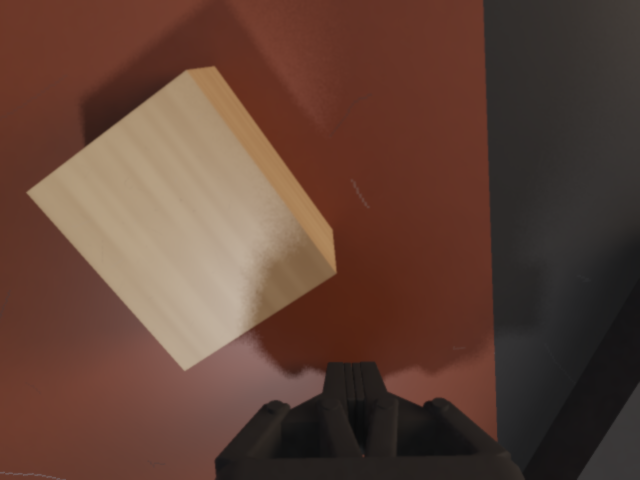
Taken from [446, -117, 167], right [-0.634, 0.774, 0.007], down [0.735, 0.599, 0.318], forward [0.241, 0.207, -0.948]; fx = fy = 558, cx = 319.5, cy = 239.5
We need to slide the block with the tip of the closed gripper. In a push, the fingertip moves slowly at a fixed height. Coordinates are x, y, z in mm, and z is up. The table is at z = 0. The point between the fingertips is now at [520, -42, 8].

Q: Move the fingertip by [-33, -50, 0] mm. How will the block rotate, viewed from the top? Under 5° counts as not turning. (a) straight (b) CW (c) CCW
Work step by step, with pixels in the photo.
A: The push goes from [351, 388] to [294, 221].
In the photo, it goes mostly up.
The center of mass is at [200, 213]. Projected to the push's height, it's at [206, 204].
The push's line passes right of the center of mass.
Pushing up, right of the center of mass, turns it counterclockwise.
Answer: c

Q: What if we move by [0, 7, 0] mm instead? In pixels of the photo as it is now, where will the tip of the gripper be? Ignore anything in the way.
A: [367, 400]

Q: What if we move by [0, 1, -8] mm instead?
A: [352, 377]
